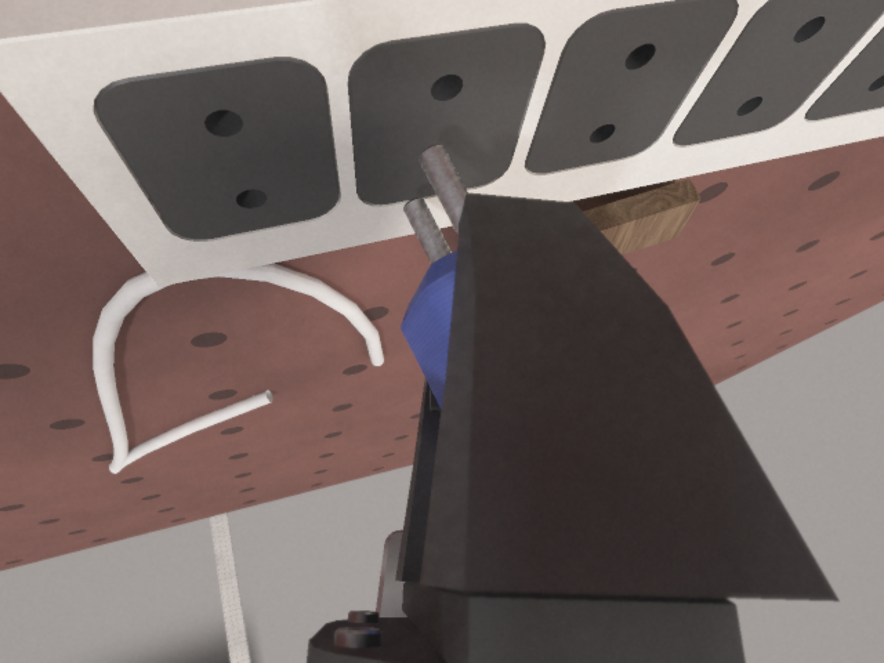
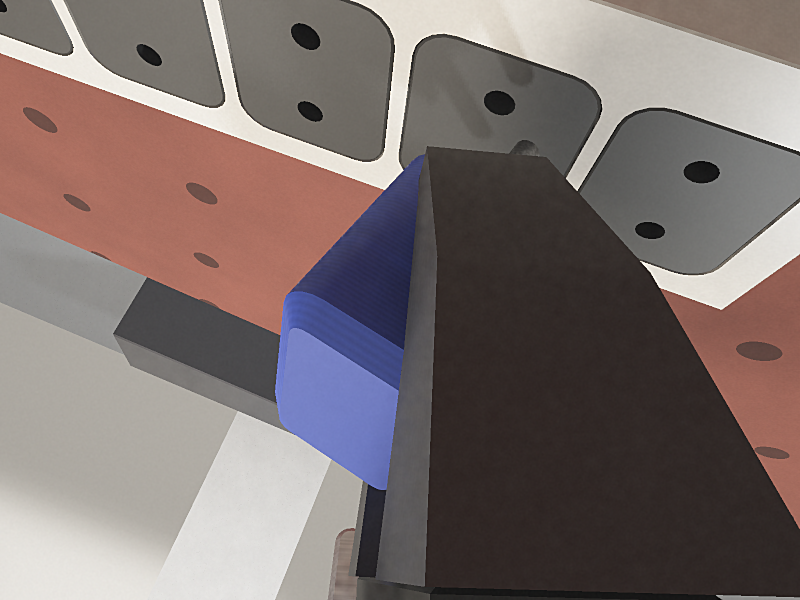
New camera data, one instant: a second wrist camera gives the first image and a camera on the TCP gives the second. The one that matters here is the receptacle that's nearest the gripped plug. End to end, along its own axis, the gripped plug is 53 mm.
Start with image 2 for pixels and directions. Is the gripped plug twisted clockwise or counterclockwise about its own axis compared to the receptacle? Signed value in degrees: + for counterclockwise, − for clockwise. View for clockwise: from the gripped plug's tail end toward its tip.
-1

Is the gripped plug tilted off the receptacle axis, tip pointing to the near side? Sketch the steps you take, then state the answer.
If it were straight, the gripped plug would be seen about 53° from end-on
It's seen about 41° from end-on
Its tail end leans 53 - 41 = 12° to the near side, so its tip points to the far side
Final answer: No

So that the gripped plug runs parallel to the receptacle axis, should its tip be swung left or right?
Left
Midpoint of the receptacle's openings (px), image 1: [441, 129]
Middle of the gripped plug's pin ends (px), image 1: [420, 178]
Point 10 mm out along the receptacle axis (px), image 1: [458, 174]
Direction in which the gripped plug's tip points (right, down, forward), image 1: [-0.45, -0.89, 0.09]
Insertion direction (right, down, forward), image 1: [-0.29, -0.89, 0.35]
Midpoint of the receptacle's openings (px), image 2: [487, 139]
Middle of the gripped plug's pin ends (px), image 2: [508, 191]
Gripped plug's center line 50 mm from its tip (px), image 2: [354, 402]
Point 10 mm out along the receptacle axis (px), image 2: [471, 181]
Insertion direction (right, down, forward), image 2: [0.34, -0.85, 0.41]
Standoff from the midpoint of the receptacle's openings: 9.4 mm
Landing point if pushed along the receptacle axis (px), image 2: [522, 150]
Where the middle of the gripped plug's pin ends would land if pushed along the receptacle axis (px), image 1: [405, 136]

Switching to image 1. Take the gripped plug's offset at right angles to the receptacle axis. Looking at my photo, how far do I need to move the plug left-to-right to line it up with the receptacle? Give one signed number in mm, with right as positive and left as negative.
+6.4 mm

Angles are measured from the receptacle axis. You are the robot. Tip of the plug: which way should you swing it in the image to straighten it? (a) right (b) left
a

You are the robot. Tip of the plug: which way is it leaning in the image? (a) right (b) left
b

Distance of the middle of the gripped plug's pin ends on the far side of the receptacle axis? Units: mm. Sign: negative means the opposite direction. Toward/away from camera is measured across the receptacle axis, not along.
-1.9

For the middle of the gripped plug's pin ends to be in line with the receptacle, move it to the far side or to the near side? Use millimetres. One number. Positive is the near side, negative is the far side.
-1.9
